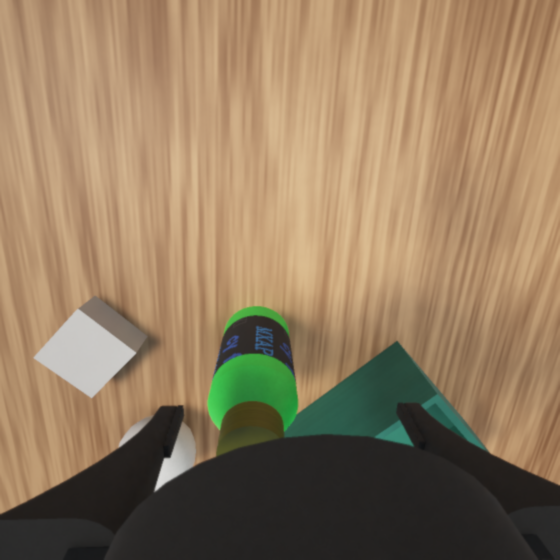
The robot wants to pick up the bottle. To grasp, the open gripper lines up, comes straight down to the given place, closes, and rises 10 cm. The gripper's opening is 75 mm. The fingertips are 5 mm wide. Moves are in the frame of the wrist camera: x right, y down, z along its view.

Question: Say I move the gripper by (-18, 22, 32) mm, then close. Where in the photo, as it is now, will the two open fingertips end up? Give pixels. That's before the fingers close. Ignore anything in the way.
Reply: (163, 432) and (333, 429)

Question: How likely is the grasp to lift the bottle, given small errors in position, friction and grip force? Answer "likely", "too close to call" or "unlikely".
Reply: likely

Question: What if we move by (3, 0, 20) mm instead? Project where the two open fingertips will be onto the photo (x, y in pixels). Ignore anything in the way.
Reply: (206, 391) and (388, 389)

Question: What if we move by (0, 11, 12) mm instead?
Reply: (192, 426) and (386, 424)

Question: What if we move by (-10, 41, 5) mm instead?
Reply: (158, 519) and (364, 514)

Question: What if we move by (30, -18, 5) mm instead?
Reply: (272, 355) and (474, 354)
